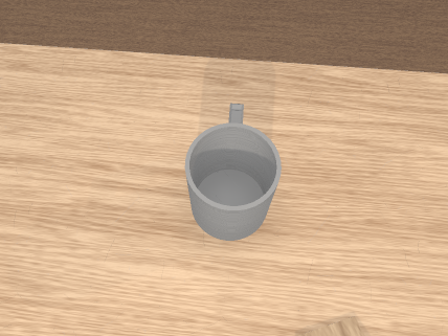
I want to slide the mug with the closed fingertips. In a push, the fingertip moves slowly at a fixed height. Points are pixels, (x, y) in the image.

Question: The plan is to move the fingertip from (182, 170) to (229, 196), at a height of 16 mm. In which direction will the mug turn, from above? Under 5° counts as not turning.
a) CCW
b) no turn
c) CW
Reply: a
